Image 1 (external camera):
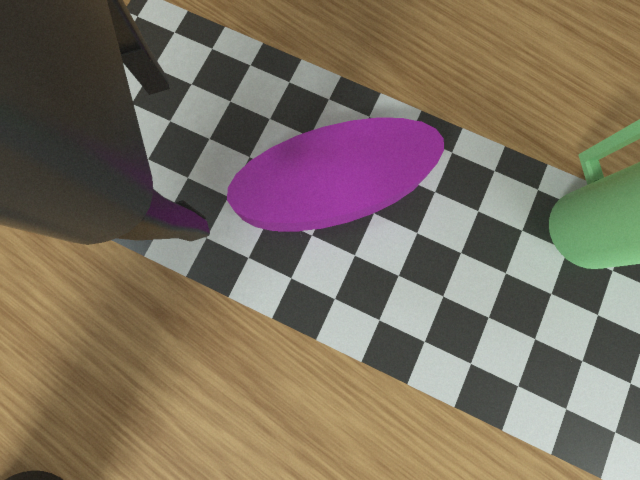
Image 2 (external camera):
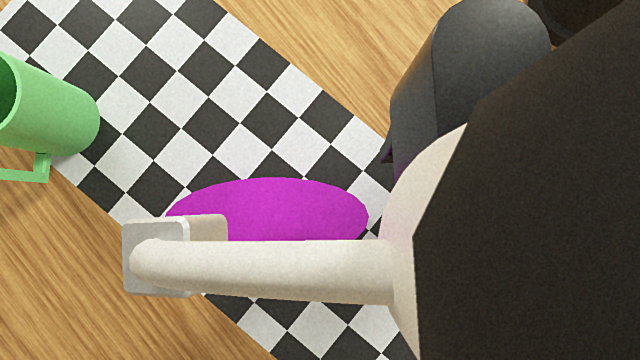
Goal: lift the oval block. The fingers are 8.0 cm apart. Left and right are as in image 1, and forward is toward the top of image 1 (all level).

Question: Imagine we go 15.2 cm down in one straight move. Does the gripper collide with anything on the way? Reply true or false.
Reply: true
